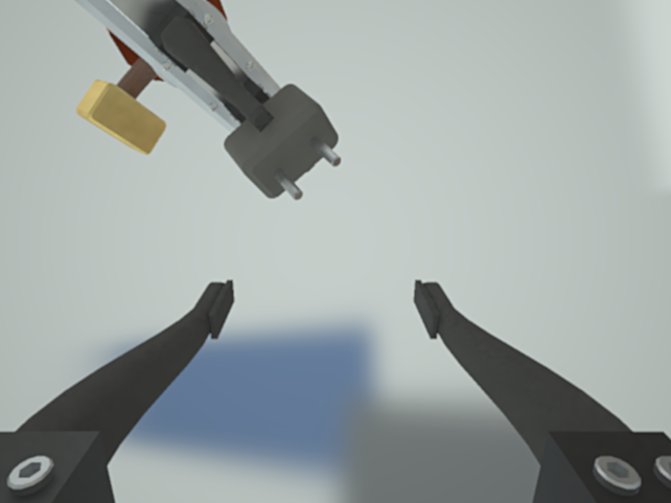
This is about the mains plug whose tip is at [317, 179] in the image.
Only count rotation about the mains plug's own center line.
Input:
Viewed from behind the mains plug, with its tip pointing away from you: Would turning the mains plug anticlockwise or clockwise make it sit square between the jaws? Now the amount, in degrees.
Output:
Clockwise, 6.7°
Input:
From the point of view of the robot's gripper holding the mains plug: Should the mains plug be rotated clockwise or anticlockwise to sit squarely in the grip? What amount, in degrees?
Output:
Clockwise, 6.7°
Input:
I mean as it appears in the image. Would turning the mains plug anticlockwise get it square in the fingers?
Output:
Yes
